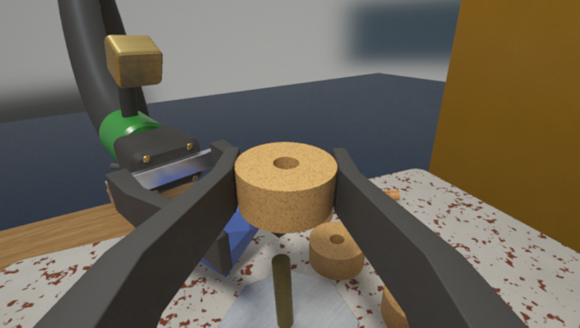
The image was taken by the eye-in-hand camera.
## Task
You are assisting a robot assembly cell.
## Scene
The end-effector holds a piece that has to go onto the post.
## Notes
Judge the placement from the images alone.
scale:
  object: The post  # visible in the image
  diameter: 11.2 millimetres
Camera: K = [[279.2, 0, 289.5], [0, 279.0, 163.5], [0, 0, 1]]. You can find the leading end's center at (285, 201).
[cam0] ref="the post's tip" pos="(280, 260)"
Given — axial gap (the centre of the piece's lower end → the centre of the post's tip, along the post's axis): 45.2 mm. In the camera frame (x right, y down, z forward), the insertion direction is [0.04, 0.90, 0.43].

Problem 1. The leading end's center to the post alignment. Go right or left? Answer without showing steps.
left
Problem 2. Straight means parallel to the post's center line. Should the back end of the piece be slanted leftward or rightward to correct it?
It should be slanted leftward.
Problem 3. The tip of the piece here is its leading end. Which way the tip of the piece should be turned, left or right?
It should be turned to the right.
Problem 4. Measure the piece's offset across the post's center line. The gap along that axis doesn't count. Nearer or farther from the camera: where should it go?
farther
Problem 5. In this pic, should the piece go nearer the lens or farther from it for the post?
Farther
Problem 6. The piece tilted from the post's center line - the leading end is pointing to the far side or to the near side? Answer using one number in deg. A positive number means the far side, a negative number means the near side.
+3
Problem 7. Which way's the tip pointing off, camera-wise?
Away from the camera.
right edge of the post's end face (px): (290, 259)
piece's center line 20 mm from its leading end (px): (286, 166)
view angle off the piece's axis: 54°
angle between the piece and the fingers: 90°
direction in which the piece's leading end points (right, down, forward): [-0.02, 0.88, 0.48]
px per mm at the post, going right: 1.7
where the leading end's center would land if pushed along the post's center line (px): (289, 268)
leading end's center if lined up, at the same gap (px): (276, 195)
